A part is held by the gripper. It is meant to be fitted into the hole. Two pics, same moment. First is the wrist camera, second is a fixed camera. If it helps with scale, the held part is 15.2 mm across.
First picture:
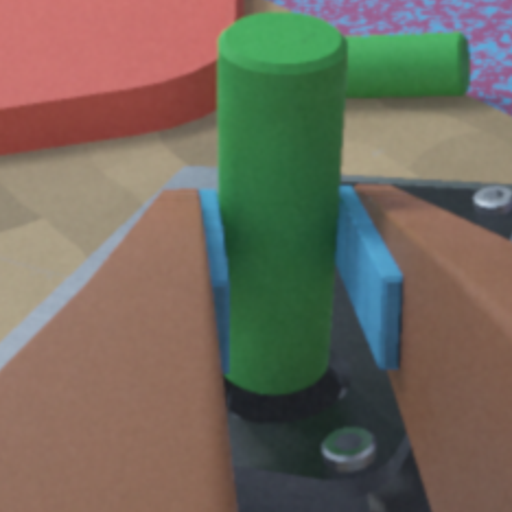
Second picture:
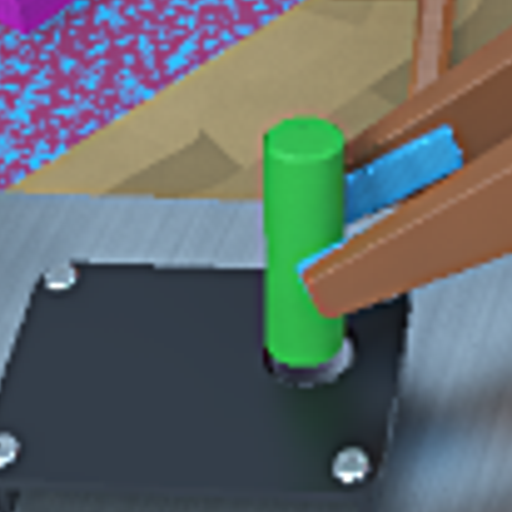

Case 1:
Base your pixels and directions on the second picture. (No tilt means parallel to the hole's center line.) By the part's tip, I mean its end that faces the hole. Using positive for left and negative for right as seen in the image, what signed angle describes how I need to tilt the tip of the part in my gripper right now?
-6°
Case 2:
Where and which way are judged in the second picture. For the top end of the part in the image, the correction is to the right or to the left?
left
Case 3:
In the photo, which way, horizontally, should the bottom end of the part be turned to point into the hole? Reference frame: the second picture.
Right
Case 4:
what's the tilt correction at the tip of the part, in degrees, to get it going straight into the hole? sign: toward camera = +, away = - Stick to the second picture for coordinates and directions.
-11°
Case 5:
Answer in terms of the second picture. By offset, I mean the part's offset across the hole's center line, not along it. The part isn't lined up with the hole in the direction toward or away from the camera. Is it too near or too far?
Too near
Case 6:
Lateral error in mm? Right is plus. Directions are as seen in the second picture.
-1 mm
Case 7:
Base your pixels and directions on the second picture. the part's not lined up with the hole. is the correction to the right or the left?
to the right
